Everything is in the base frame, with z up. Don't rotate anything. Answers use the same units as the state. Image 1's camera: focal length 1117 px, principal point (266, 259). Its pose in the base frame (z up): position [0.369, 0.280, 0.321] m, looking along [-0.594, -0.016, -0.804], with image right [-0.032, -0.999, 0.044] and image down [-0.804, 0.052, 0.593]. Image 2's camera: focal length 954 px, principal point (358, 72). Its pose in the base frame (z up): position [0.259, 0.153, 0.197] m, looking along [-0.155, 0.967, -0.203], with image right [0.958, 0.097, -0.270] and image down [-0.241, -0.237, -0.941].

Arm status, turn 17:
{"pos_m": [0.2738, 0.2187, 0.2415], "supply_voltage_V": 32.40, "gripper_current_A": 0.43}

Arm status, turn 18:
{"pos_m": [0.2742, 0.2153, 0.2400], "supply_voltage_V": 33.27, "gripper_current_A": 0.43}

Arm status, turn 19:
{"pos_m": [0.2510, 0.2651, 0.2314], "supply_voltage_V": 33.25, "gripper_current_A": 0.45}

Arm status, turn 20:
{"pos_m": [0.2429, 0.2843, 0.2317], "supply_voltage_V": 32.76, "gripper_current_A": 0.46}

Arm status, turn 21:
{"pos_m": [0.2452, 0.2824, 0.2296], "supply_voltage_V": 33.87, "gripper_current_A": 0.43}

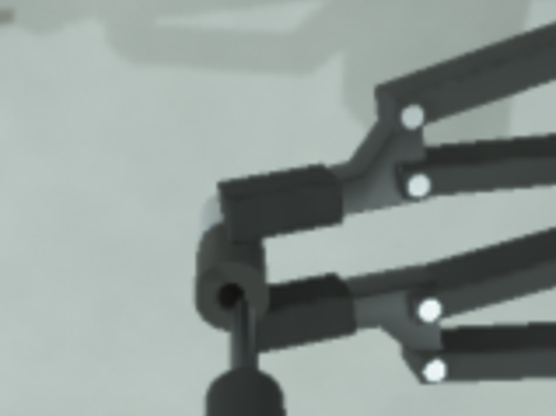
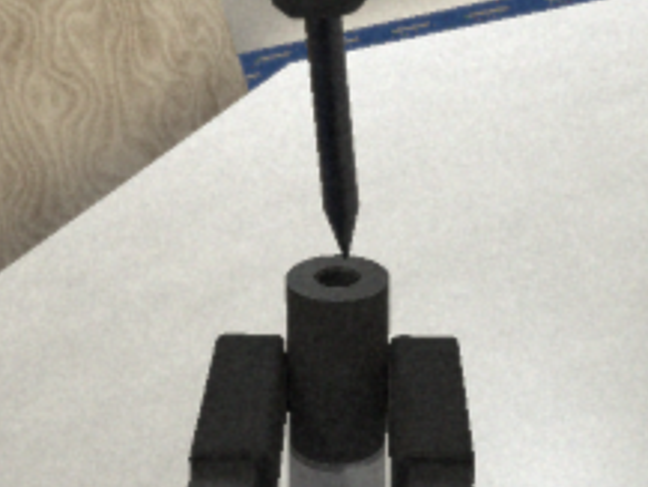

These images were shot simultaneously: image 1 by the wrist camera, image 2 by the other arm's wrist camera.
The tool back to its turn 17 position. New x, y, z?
[0.2738, 0.2187, 0.2415]
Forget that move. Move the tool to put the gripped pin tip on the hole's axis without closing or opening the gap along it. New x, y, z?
[0.2438, 0.2846, 0.2300]
